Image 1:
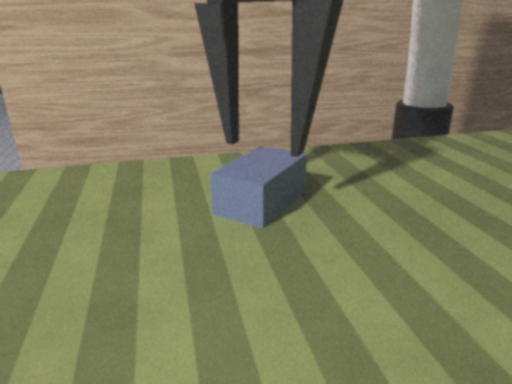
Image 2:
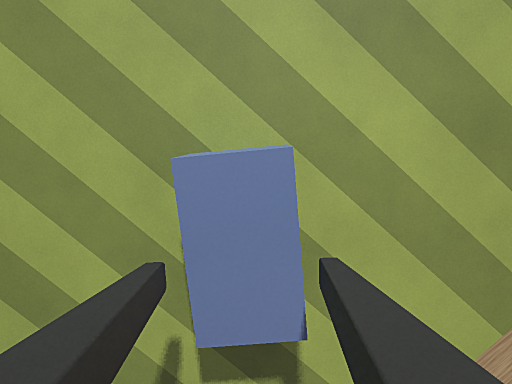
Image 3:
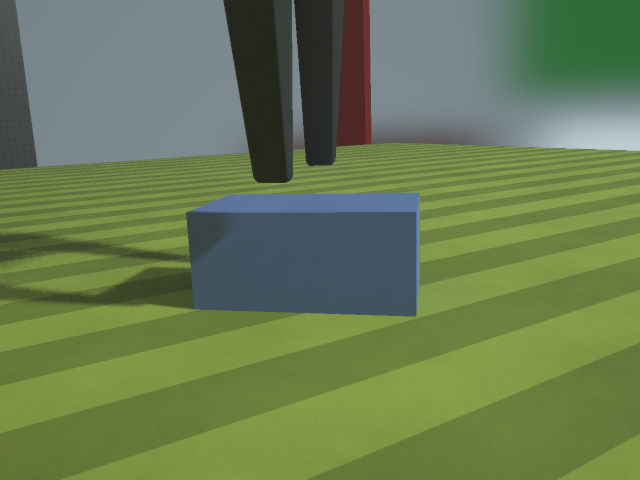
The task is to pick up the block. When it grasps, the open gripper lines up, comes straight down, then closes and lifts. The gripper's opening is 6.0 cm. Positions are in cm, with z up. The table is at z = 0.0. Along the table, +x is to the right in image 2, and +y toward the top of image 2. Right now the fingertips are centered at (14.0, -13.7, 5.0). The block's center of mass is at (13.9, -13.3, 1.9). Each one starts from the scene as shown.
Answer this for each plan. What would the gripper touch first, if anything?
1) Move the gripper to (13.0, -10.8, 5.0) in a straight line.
Nothing
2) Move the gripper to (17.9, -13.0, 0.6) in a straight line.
The block
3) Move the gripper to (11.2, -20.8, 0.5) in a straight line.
The block
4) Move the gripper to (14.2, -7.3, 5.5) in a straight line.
Nothing
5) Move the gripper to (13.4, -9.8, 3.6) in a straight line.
Nothing
